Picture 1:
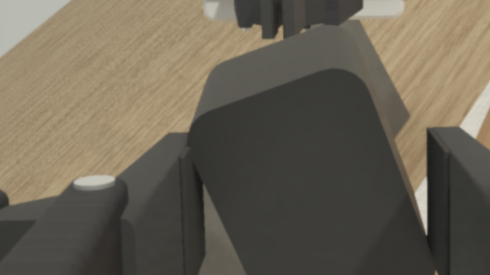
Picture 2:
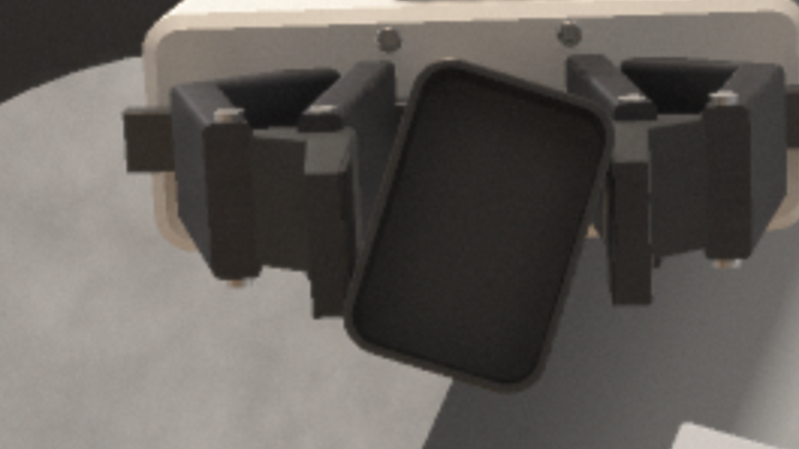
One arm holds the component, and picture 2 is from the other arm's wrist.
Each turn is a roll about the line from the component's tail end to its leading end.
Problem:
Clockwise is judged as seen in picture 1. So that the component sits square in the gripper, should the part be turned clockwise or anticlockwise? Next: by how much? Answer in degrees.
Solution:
19.5° clockwise
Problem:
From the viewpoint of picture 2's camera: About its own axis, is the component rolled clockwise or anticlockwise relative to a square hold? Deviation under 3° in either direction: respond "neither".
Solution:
Clockwise
